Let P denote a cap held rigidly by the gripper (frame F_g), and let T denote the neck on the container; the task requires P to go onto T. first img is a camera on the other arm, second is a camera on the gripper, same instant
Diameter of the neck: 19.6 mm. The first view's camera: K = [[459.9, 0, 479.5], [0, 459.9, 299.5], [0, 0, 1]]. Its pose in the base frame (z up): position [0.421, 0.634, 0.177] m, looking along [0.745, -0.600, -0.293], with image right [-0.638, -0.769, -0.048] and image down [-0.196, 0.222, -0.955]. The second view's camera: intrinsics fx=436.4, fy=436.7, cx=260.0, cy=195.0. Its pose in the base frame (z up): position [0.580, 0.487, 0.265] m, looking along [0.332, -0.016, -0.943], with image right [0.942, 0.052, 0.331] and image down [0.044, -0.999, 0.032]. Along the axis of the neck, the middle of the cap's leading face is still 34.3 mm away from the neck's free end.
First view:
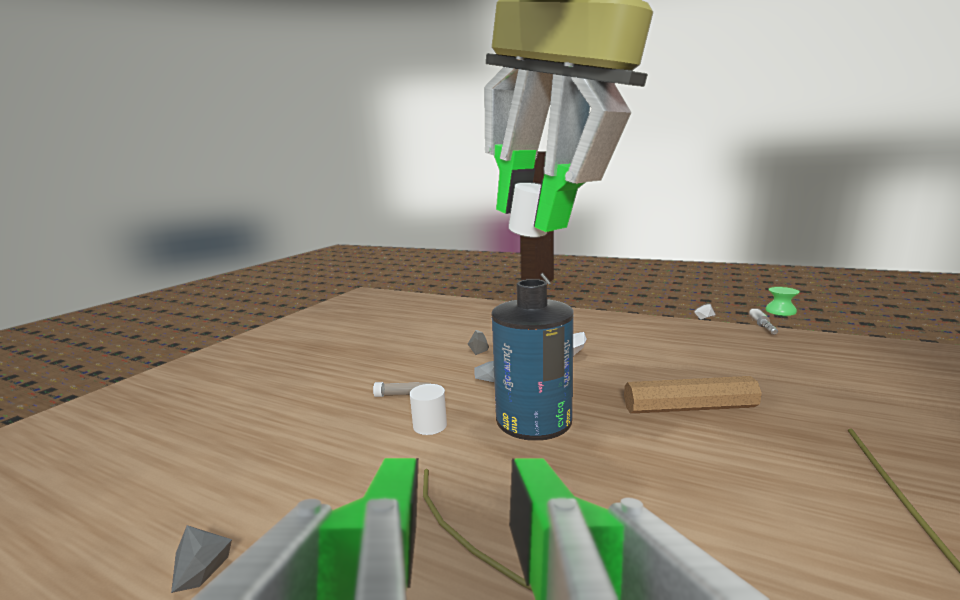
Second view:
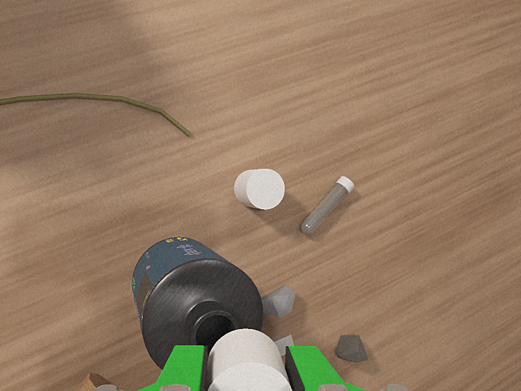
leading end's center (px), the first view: (527, 230)
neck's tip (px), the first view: (531, 282)
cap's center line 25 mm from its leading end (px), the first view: (534, 190)
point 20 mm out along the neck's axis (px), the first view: (531, 252)
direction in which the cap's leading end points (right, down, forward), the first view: [-0.12, 0.88, 0.46]
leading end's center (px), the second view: (244, 365)
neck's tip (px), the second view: (215, 335)
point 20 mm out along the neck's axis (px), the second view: (229, 354)
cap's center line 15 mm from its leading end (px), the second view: (247, 387)
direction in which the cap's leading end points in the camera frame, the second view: [-0.09, -0.03, 1.00]
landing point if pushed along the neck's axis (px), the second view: (218, 330)
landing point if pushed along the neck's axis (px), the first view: (528, 283)
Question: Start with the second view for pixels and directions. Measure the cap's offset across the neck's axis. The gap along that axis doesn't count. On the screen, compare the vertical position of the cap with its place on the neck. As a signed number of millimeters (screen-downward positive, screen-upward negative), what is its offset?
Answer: -2 mm
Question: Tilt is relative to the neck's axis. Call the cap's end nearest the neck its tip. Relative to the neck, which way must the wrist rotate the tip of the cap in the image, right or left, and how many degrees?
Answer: Left, 14.4 degrees
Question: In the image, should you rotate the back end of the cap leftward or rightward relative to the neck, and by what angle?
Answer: Rightward, 14.4°
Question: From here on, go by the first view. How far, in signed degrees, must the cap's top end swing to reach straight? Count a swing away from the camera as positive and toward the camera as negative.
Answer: +9.8°
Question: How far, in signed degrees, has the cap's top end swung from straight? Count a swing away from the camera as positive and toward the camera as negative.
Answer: -9.8°
